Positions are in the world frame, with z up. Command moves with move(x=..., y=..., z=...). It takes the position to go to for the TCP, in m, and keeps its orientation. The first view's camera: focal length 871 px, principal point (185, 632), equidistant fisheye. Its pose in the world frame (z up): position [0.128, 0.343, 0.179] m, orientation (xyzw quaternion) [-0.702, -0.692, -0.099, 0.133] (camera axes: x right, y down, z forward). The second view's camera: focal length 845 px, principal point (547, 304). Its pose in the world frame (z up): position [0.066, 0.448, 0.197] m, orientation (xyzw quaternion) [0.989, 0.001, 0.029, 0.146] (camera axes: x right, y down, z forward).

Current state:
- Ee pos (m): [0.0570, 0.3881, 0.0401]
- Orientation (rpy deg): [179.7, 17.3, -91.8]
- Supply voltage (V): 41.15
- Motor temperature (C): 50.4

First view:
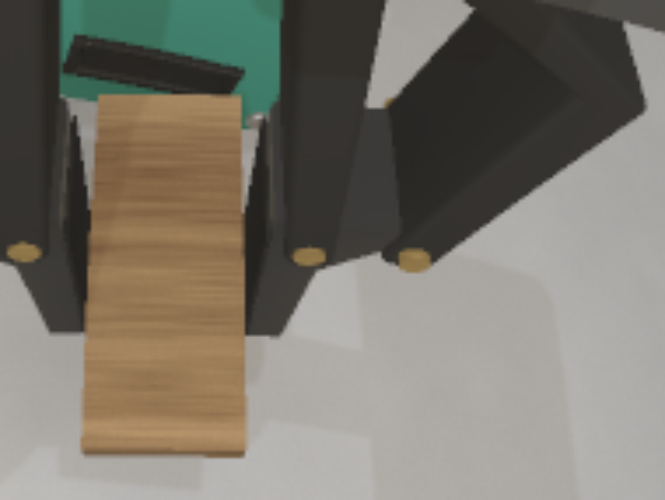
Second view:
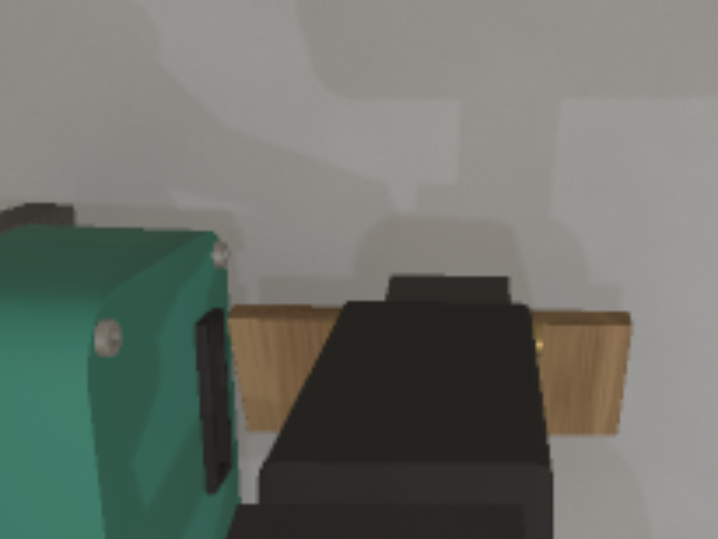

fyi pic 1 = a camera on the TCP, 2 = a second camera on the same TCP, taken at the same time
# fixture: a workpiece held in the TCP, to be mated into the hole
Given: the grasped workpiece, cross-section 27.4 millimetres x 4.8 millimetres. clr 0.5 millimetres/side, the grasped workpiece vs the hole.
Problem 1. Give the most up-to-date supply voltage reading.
41.15 V
